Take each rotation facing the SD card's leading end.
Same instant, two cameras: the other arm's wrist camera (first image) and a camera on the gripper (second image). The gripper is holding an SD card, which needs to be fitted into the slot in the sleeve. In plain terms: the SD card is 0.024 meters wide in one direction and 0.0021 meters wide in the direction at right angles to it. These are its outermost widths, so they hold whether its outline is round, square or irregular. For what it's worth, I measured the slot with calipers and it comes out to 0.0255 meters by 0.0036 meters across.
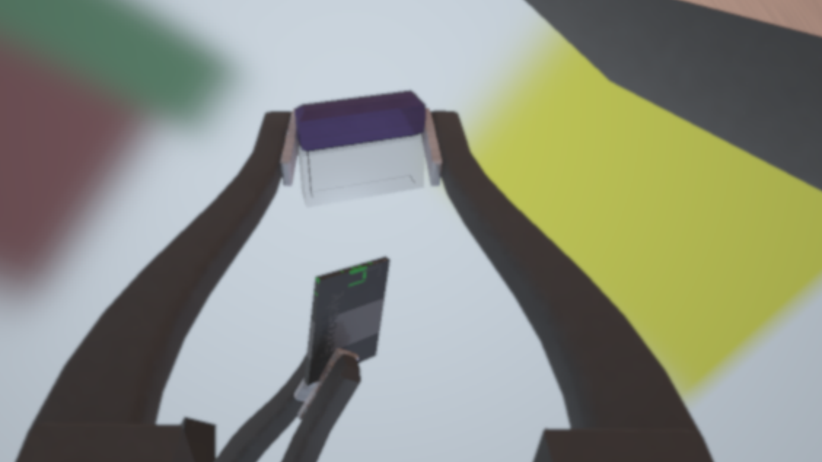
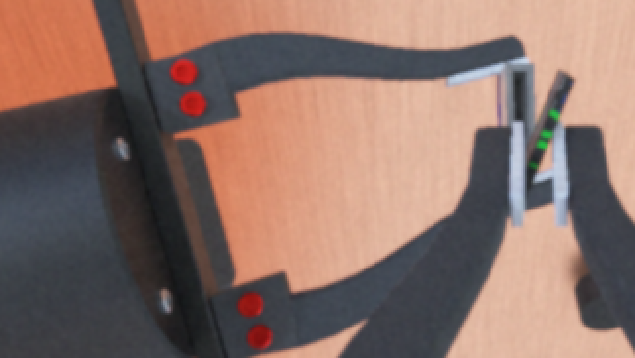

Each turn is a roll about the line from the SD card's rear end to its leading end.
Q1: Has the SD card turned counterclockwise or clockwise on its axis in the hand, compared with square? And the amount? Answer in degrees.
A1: Counterclockwise, 23 degrees
